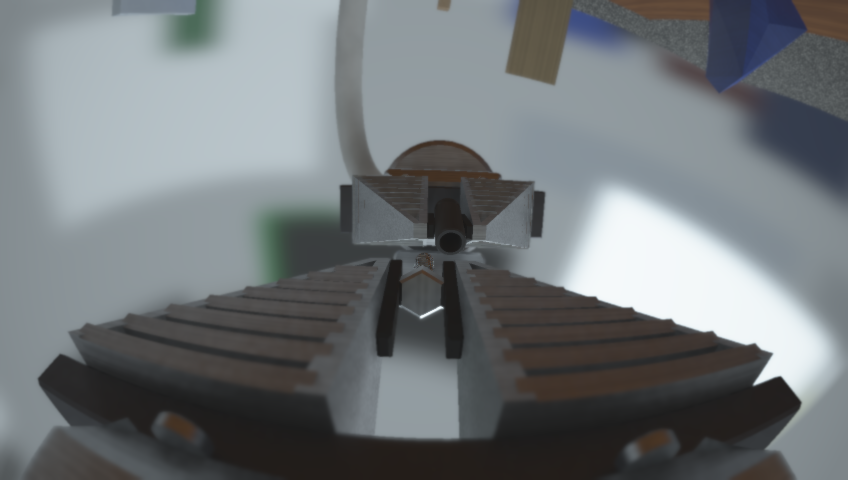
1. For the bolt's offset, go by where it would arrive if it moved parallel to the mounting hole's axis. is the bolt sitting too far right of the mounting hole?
no
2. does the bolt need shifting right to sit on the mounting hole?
yes
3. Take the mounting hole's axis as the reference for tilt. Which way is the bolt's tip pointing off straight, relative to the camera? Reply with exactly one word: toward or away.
away
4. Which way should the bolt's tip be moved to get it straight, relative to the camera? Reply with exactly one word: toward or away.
toward
